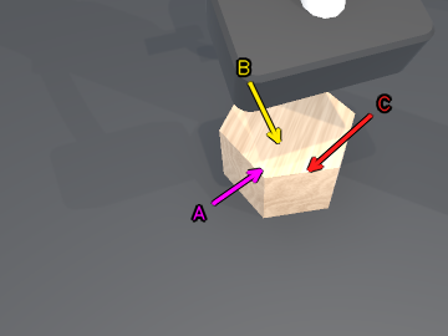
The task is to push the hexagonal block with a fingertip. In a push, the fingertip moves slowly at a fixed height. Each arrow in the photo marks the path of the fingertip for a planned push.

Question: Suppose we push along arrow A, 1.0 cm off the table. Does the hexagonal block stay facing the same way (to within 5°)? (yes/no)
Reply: yes
